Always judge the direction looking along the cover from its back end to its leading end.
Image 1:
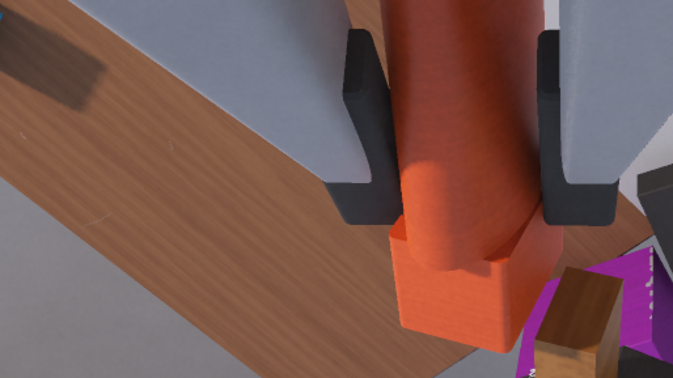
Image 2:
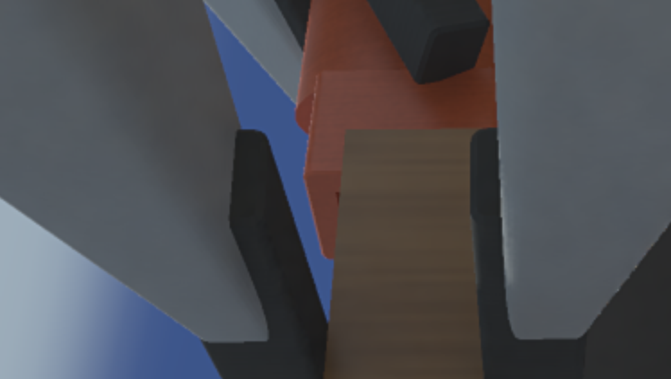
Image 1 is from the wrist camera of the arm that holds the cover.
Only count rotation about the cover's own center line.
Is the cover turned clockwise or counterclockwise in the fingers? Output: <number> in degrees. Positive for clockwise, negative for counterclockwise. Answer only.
19
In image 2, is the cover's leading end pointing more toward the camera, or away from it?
toward
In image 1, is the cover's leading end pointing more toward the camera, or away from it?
away
